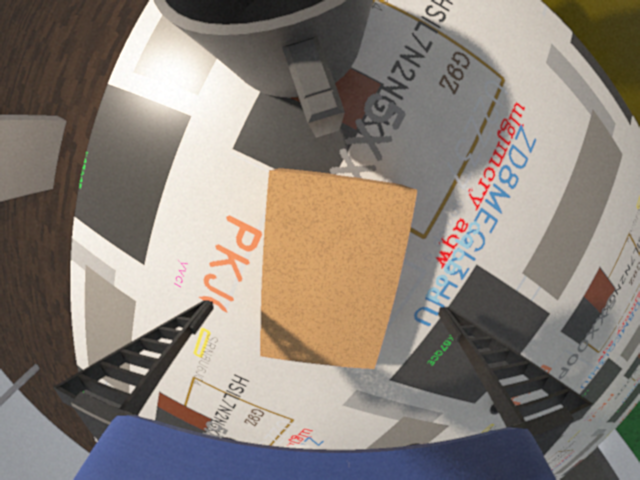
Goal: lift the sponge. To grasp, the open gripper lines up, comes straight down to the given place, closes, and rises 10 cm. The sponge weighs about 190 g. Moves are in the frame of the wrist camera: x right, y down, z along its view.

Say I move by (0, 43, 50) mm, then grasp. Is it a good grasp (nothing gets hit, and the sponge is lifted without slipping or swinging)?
No
